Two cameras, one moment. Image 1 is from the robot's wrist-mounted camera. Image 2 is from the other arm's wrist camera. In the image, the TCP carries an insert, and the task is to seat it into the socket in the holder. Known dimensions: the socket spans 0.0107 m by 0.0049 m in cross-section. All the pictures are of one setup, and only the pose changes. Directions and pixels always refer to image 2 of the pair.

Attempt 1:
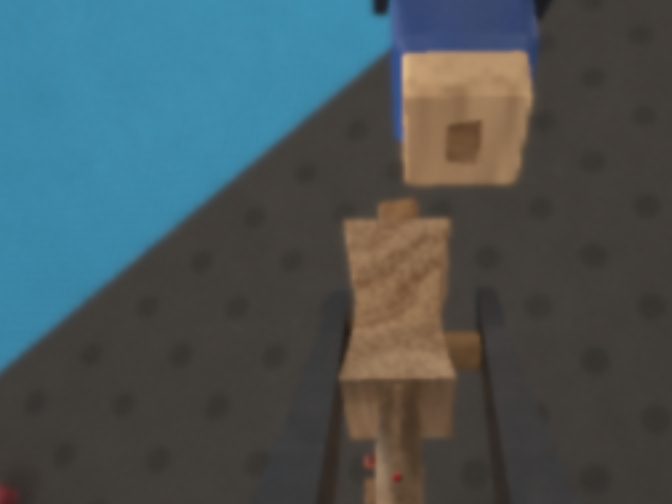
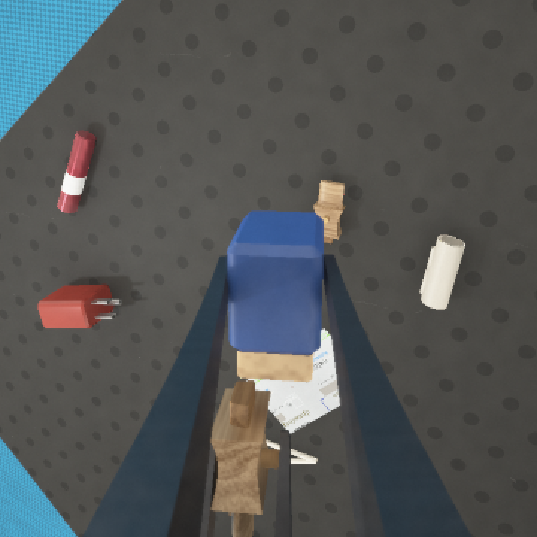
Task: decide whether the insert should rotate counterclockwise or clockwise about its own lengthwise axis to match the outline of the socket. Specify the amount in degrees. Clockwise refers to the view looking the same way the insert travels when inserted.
0 degrees

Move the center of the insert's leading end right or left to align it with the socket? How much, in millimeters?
8.7 mm right

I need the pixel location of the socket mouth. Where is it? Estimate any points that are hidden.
(279, 351)

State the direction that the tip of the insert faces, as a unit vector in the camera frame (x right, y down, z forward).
[0.01, -0.98, -0.20]

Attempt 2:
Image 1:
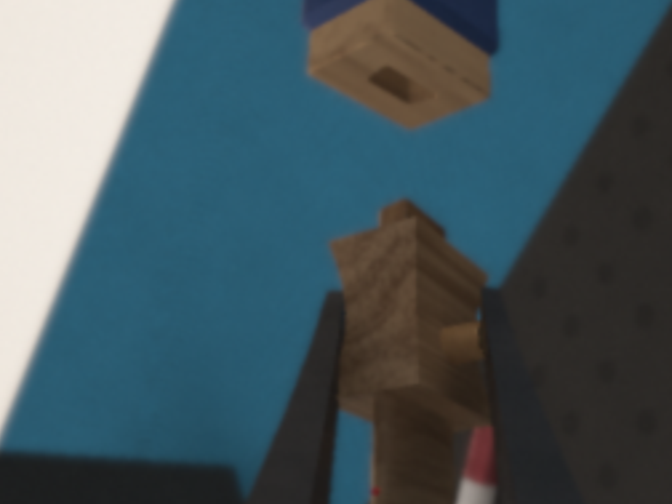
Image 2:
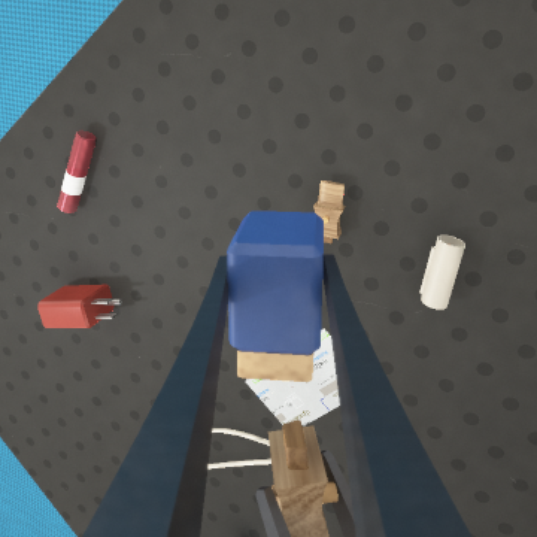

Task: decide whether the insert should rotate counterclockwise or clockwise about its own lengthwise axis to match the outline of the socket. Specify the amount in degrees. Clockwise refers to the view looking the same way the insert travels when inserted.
11 degrees counterclockwise

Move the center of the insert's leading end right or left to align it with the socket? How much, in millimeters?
3.7 mm left

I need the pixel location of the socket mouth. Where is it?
(279, 351)

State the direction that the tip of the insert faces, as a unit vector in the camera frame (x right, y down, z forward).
[-0.08, -0.98, -0.20]

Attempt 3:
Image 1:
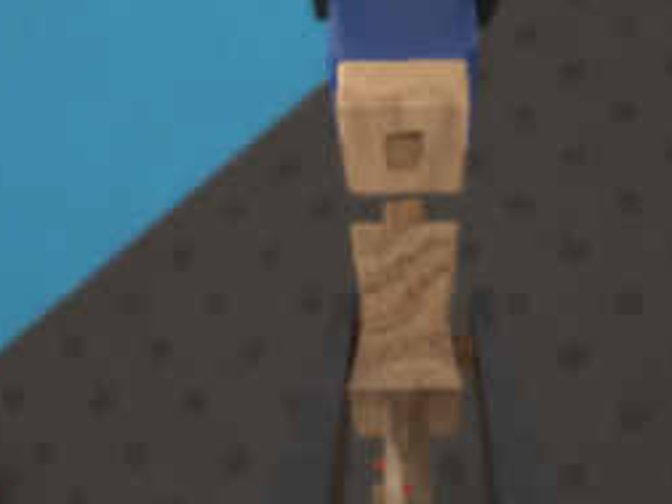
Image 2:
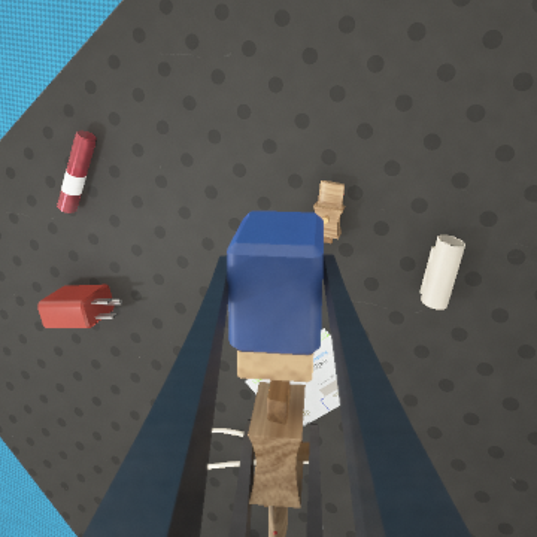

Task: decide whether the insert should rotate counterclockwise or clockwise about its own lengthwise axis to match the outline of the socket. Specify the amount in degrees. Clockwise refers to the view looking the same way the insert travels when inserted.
0 degrees

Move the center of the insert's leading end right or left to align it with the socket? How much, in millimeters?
0.0 mm

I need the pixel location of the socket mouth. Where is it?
(279, 351)

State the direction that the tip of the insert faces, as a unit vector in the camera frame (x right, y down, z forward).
[0.00, -0.97, -0.26]
